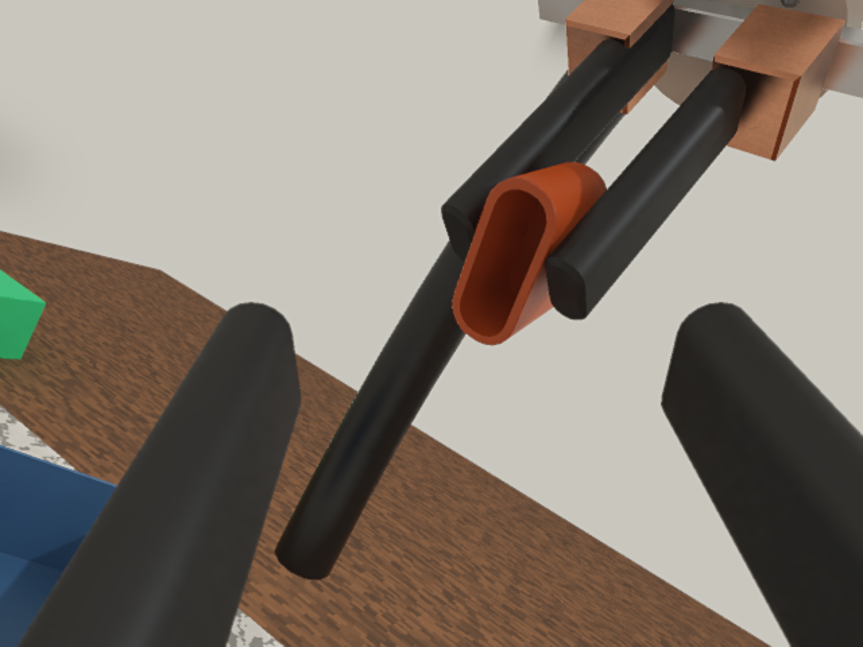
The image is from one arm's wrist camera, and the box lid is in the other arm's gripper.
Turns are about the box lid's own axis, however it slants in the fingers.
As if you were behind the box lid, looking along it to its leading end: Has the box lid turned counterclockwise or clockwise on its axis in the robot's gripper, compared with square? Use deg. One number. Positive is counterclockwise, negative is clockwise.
6
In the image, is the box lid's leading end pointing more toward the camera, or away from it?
toward
